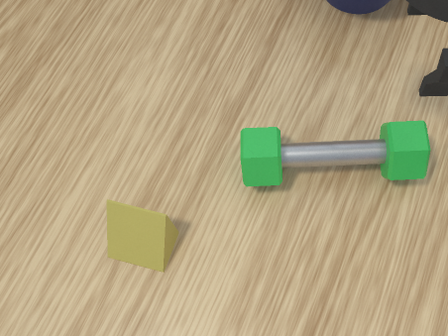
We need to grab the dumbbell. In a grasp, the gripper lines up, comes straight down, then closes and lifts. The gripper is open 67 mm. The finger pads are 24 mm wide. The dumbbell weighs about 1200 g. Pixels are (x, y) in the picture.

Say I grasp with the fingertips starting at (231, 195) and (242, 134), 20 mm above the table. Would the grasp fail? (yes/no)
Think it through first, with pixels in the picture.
Way in: a finger hits the dumbbell at (252, 128).
Answer: yes
